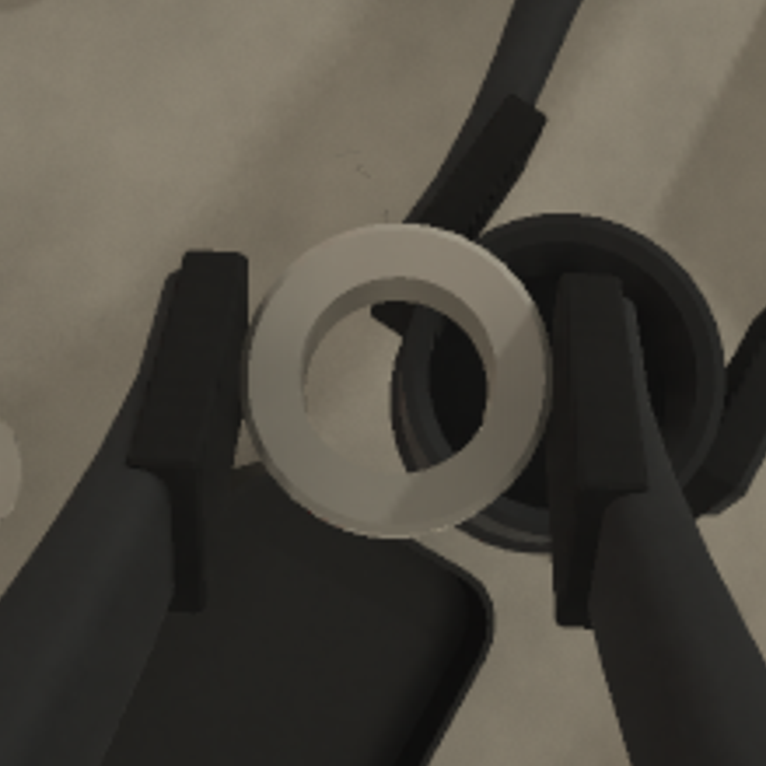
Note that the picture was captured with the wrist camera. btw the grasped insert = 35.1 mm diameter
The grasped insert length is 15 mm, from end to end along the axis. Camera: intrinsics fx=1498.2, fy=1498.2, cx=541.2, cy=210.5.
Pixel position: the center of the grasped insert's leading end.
(396, 390)
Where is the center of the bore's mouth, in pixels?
(565, 371)
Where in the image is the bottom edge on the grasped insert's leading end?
(393, 538)
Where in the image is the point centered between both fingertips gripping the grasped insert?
(400, 332)
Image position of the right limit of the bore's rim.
(700, 373)
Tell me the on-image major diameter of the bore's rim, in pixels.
274 px
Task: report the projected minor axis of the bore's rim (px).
267 px
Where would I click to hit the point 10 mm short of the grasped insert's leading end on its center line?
(397, 379)
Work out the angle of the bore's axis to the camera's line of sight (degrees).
10 degrees
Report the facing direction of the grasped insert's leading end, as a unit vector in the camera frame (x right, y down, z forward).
[-0.10, 0.24, 0.97]
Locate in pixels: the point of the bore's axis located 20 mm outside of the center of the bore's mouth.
(585, 348)
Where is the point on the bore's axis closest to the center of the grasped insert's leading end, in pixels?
(577, 358)
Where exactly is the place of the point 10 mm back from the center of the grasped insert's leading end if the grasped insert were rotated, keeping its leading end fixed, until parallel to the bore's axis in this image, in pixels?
(397, 379)
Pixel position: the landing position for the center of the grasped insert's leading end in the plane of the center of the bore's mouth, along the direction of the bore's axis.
(396, 401)
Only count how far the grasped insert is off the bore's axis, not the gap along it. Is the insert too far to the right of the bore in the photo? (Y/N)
N
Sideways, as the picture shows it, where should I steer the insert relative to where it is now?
Further right
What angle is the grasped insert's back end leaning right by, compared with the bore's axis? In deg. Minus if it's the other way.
0
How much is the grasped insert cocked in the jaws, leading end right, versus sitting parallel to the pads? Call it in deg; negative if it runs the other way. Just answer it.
0
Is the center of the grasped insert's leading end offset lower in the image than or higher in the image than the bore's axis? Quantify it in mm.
Lower, 4 mm
